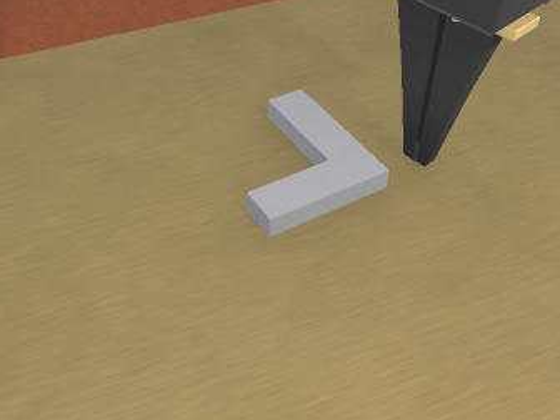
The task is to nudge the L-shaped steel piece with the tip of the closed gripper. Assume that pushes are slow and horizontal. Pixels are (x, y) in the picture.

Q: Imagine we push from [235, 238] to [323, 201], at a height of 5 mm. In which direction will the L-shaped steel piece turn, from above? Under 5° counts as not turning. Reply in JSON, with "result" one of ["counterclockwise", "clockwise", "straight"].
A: {"result": "counterclockwise"}

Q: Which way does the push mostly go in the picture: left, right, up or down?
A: right
